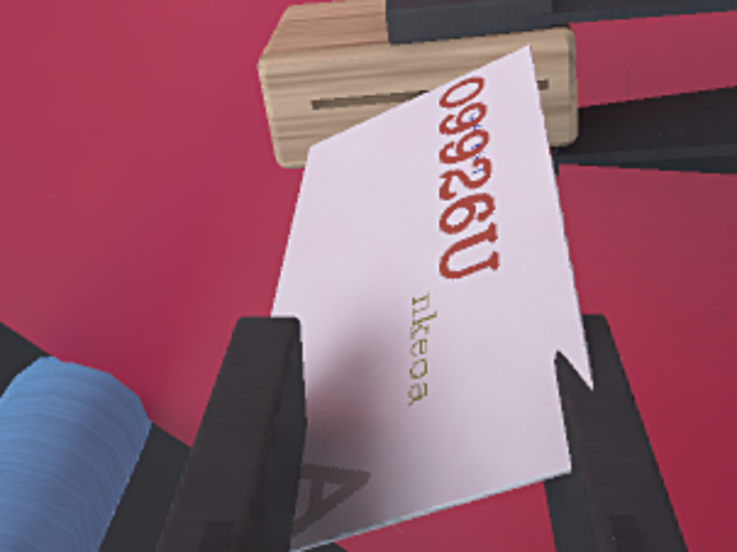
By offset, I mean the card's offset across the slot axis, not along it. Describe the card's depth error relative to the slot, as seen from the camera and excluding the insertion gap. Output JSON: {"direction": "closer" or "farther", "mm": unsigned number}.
{"direction": "closer", "mm": 6}
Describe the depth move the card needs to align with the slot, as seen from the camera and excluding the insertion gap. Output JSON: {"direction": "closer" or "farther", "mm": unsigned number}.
{"direction": "farther", "mm": 6}
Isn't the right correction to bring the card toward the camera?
No
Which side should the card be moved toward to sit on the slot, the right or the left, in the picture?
right
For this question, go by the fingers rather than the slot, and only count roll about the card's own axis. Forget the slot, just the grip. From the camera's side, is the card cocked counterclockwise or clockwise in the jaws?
counterclockwise
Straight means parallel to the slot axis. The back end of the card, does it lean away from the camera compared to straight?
Yes
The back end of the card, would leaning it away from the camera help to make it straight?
No
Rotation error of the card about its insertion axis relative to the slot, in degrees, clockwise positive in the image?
-24
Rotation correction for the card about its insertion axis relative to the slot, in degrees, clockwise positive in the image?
+24
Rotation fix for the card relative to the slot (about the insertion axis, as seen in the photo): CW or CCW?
CW
